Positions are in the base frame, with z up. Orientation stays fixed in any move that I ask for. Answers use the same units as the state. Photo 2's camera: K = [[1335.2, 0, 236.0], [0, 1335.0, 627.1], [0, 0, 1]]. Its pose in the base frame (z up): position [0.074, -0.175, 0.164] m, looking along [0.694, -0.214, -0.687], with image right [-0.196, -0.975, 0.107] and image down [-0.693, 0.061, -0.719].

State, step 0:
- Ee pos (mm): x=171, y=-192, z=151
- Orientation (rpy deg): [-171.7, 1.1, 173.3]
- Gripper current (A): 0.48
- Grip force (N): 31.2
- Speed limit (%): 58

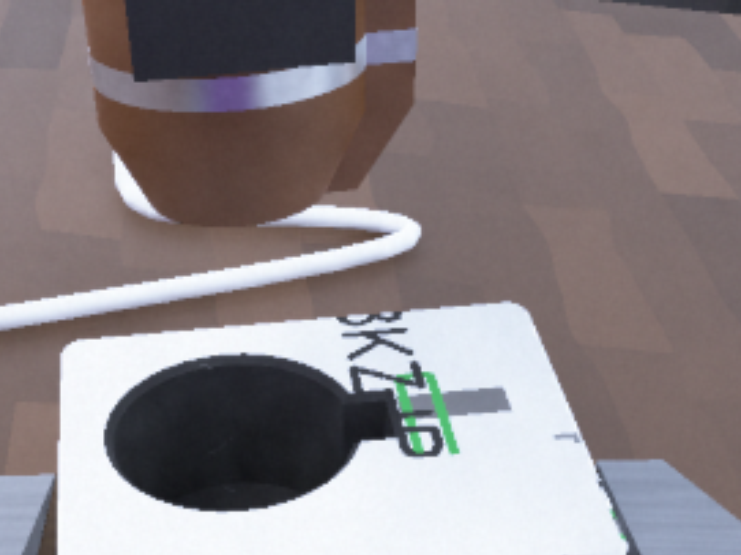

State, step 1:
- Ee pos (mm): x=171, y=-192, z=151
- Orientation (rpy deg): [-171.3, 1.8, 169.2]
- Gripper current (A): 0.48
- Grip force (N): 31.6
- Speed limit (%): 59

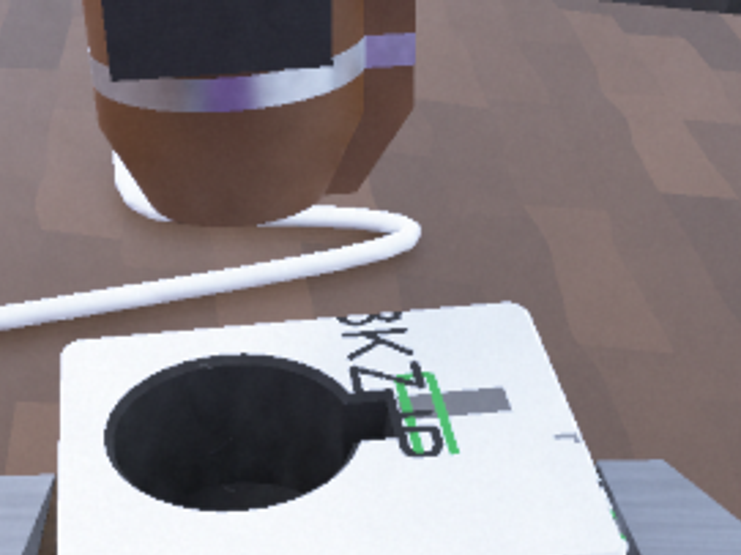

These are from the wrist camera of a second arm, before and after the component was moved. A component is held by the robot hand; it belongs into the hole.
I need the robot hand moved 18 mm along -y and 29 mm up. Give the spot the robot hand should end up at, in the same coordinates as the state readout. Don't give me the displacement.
x=171, y=-210, z=180

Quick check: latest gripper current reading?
0.48 A
